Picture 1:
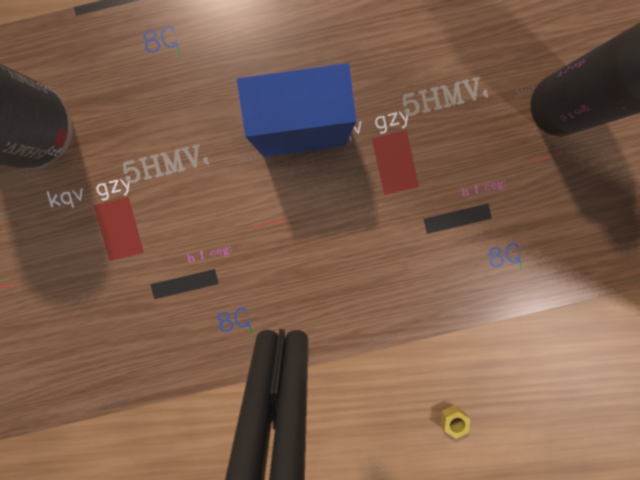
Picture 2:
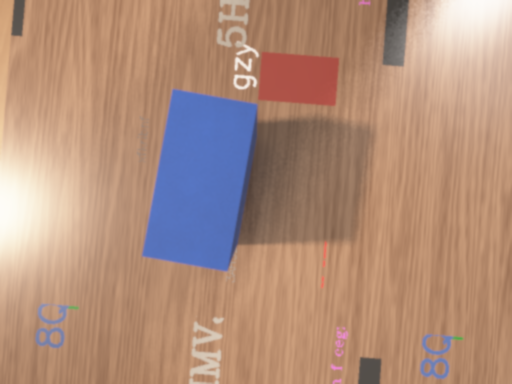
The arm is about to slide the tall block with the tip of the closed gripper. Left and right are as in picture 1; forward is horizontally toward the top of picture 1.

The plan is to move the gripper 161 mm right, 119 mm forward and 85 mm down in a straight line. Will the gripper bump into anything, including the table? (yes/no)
no
